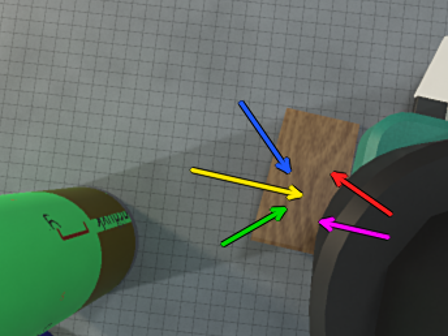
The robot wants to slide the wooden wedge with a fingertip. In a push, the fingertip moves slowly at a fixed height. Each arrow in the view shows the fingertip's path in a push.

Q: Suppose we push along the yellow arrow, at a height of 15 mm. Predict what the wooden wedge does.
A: It slides along with almost no turn.
